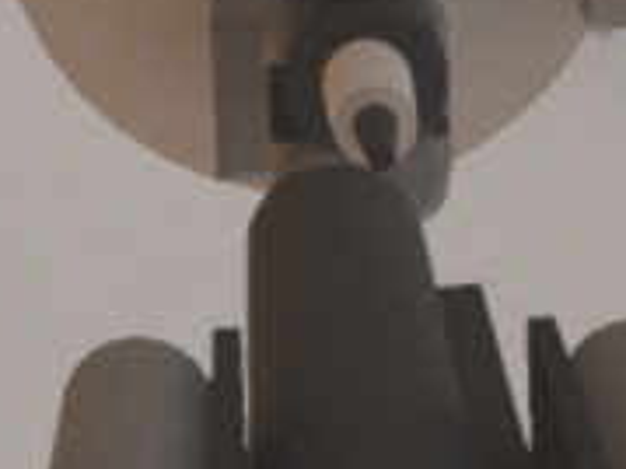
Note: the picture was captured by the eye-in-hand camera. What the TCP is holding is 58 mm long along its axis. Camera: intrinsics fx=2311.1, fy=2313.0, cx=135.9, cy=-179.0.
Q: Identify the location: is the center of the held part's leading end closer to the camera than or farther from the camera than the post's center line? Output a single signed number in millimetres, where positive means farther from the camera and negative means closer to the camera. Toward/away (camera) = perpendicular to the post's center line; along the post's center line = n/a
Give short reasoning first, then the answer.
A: Leading end at [335, 246], post at [381, 157]
Gap along the axis ≈ 10.6 mm
Pushed straight on, it lands at [328, 188]
Its miss has a component of 22.7 px farther from the camera
Scale that way ≈ 14.93 px/mm
Offset = 22.7 / 14.93 = 1.5 mm
Answer: 1.5
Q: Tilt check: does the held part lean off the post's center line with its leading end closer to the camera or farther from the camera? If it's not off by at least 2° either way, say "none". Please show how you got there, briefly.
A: If it were straight, the held part would be seen about 20° from end-on
It's seen about 20° from end-on
Its back end leans 20 - 20 = 0°
Answer: none
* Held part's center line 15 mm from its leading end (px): [347, 345]
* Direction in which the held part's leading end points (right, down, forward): [0.04, -0.17, 0.98]
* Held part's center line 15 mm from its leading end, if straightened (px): [347, 345]
